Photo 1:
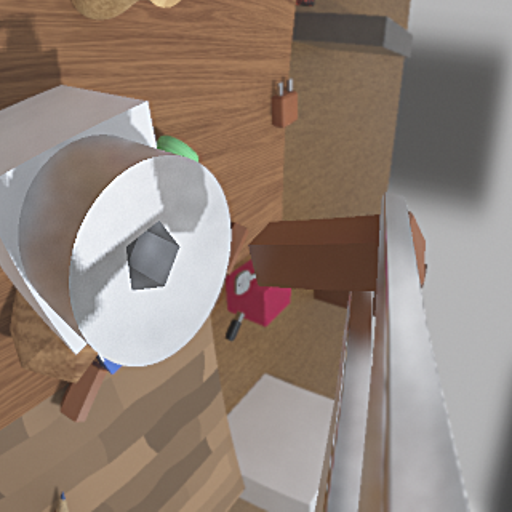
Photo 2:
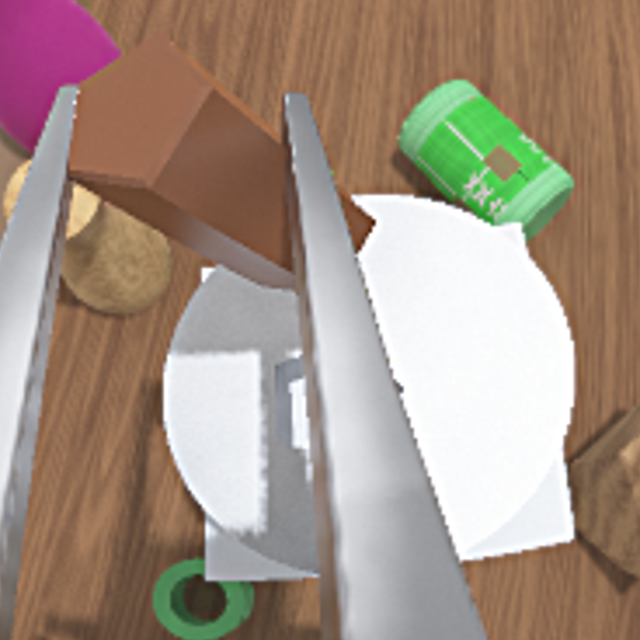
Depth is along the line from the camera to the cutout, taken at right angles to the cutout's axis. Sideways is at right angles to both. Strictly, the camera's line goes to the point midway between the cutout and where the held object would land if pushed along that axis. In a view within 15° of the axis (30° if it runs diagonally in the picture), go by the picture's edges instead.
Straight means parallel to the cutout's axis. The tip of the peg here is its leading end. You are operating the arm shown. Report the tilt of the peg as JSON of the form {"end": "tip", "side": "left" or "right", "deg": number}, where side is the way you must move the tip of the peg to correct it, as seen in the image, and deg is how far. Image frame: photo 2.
{"end": "tip", "side": "left", "deg": 19}
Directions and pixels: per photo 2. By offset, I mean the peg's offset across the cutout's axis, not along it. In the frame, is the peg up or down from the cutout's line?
It's up from the line in the frame.
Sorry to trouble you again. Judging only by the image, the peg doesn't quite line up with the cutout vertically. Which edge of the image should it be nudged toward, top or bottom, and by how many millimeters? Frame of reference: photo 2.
Bottom, 23.1 mm
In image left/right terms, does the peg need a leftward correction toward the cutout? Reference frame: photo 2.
Yes
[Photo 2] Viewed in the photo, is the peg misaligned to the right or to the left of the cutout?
Right
